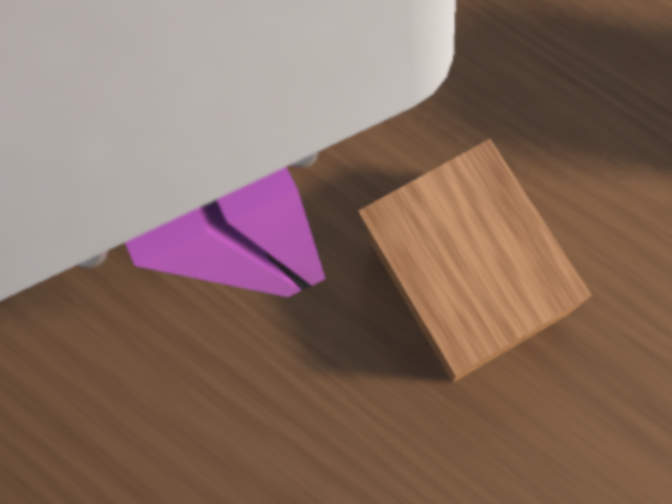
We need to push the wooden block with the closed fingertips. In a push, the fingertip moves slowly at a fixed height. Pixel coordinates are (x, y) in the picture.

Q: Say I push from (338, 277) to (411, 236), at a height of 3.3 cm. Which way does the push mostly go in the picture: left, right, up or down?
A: right

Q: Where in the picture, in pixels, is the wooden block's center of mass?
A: (470, 266)

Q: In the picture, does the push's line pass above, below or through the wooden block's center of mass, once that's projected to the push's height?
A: Above it

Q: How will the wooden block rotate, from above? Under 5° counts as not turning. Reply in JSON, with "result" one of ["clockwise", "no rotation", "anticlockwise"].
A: {"result": "clockwise"}
